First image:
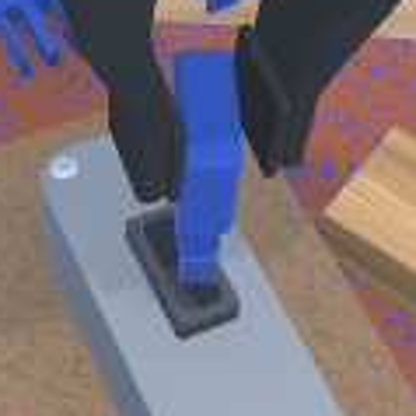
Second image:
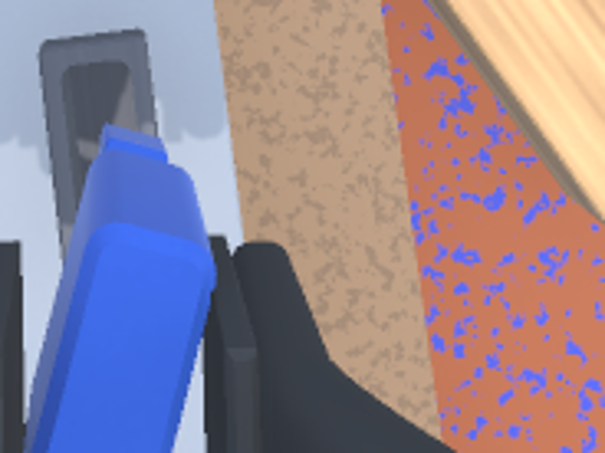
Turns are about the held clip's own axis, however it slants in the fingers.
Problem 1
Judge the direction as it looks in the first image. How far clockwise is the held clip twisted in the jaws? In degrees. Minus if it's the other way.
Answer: +17

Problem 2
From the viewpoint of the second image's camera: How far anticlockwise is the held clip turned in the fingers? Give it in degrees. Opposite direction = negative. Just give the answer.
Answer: -17

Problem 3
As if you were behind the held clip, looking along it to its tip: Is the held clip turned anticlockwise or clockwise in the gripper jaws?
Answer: Clockwise
